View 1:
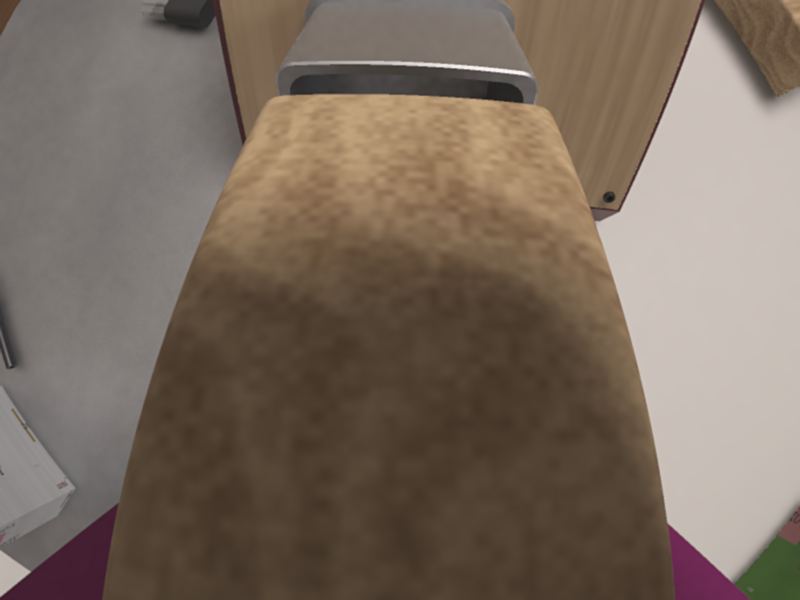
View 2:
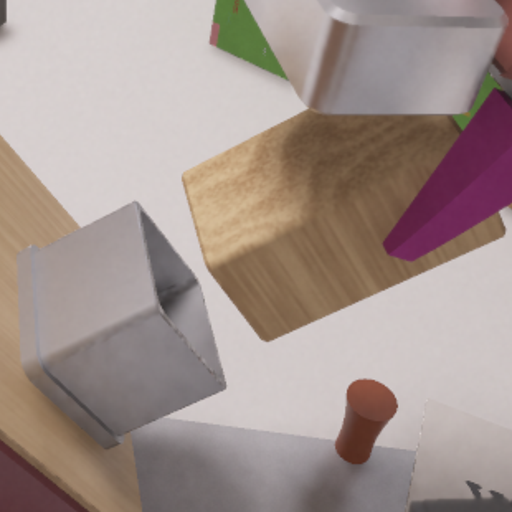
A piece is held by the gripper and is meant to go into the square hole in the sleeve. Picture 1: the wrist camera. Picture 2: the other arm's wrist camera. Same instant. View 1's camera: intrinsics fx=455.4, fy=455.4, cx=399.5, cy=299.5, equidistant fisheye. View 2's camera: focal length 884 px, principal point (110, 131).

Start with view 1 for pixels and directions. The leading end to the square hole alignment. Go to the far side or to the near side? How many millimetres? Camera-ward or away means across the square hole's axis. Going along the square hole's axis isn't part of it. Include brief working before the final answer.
View 1: leading end at (404, 203), square hole at (403, 169)
View 2: leading end at (221, 257), square hole at (180, 292)
Let g be the gap along the axis, d the offset away from view 1's camera, and s the offset to the right in view 1
s ≈ 0.4 mm
In view 1 it looks 5.2 mm out along the axis: 0.61 g + 0.8 d = 5.2
In view 2 it looks 14.1 mm out along the axis: 0.97 g + 0.17 d + 0.16 s = 14.1
Solving: g = 15.4 mm, d = -5.2 mm
=> 5.2 mm to the far side

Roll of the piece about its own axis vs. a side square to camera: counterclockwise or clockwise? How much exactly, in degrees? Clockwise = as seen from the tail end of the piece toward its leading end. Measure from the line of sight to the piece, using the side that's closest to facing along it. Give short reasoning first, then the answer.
Across its leading end, its midline runs from (288, 201) to (520, 210)
Square to the camera, that would run from (288, 201) to (520, 210)
So it's rolled about 0°
=> 0°

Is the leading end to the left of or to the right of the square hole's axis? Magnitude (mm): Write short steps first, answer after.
Leading end at (404, 203), square hole at (403, 169)
Gap along the axis ≈ 15.3 mm
Pushed straight in, it lands at (406, 146)
Its miss has a component of 2.5 px right
Scale that way ≈ 5.6 px/mm
Offset = 2.5 / 5.6 = 0.4 mm
=> 0.4 mm right
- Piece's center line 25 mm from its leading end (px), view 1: (399, 348)
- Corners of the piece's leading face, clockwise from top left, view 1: (269, 100), (547, 110), (499, 282), (304, 274)
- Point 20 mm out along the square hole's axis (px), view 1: (400, 249)
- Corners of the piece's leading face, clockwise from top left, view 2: (180, 175), (233, 249), (263, 343), (205, 268)
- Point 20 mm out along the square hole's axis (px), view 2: (244, 262)
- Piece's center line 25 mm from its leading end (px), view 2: (304, 217)
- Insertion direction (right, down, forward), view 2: [-0.86, 0.46, 0.22]
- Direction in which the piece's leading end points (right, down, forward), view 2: [-0.86, 0.46, 0.22]
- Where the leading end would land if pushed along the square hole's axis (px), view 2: (172, 281)
